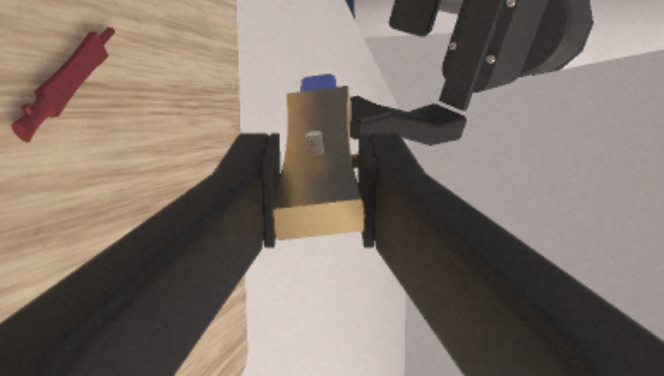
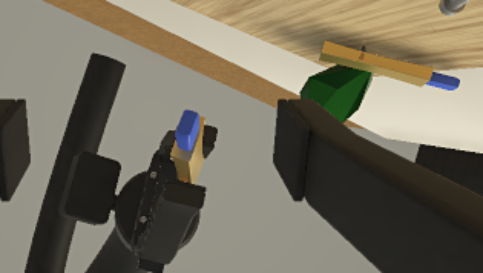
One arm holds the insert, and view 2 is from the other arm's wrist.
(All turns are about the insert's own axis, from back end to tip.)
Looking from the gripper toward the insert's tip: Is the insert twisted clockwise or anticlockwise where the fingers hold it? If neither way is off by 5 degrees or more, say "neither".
Anticlockwise
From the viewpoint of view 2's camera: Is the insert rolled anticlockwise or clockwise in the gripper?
Clockwise
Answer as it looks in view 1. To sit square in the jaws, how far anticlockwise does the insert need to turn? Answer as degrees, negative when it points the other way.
-8
